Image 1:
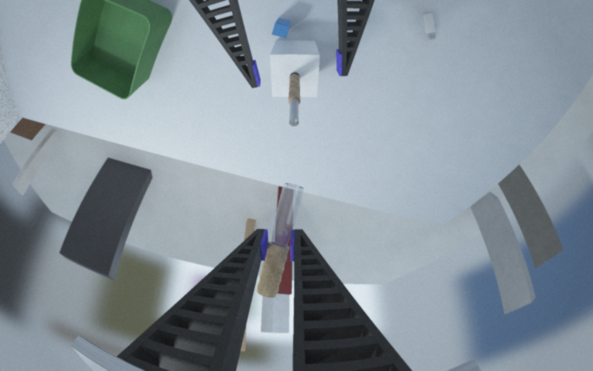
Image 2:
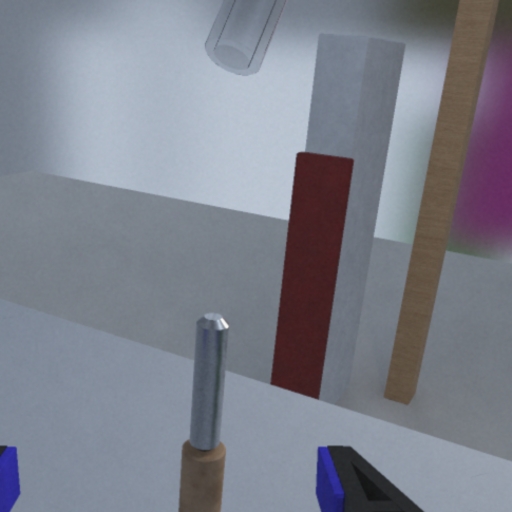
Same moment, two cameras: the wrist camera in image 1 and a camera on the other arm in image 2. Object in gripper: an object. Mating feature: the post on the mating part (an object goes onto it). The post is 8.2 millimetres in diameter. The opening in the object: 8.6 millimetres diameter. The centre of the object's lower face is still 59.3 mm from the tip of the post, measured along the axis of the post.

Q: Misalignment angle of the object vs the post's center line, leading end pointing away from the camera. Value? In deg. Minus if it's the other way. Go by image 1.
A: -32.4

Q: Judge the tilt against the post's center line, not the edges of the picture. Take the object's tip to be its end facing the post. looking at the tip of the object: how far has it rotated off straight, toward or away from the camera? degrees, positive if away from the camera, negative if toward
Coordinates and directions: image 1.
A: -32.4°

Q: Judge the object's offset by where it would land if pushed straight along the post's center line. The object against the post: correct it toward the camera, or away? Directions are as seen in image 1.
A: toward the camera

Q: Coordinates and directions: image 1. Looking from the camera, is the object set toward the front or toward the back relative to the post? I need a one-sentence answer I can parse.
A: It is set toward the back.
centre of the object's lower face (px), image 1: (294, 185)
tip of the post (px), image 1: (293, 123)
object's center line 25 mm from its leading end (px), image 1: (284, 223)
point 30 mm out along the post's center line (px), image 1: (293, 147)
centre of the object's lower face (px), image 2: (231, 57)
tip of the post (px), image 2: (213, 316)
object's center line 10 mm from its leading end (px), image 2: (248, 18)
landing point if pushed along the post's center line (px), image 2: (214, 306)
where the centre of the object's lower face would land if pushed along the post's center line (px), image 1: (294, 130)
